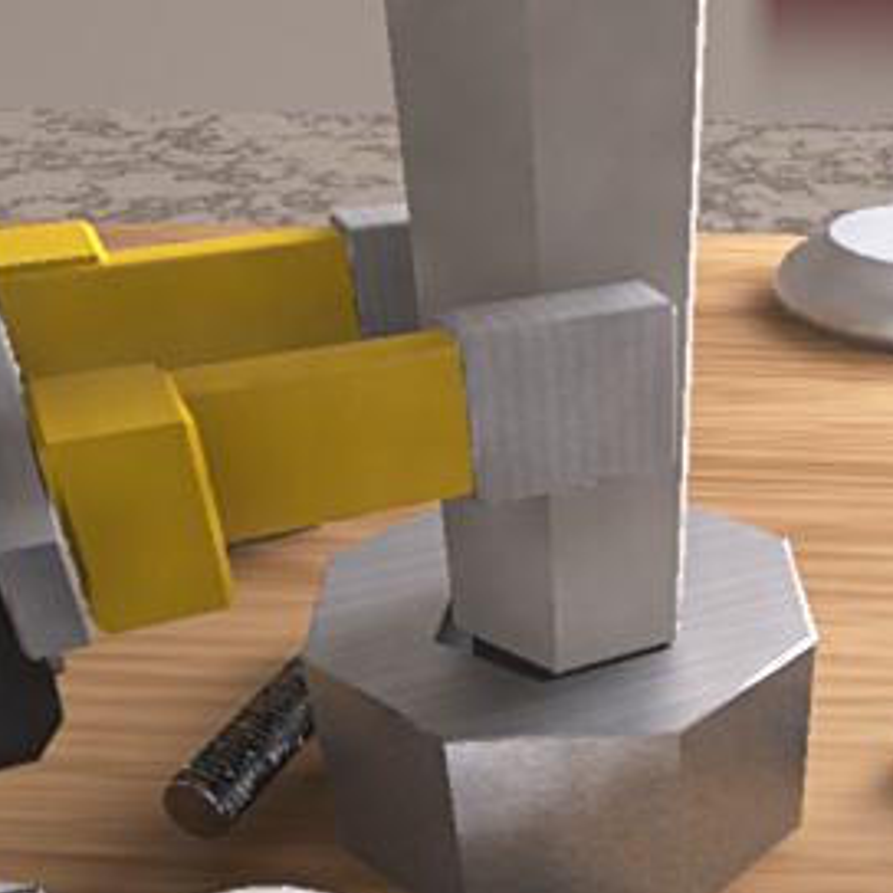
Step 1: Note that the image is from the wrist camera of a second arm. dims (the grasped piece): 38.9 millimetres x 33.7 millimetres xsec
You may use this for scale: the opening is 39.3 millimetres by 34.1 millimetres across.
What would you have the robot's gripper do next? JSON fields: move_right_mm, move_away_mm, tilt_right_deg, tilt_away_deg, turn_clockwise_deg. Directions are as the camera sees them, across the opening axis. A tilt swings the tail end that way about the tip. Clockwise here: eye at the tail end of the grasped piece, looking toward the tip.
{"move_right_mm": -2.0, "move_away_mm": -0.8, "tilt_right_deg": -1, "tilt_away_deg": 5, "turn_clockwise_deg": 0}
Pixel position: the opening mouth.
(560, 609)
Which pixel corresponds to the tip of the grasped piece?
(572, 595)
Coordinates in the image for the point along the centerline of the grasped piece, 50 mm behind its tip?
(562, 278)
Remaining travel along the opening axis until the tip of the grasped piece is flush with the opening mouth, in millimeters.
2 mm
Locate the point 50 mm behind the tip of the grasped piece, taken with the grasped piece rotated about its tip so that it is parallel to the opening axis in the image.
(554, 265)
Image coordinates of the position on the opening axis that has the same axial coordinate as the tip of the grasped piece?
(560, 598)
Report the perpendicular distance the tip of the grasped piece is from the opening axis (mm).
2 mm
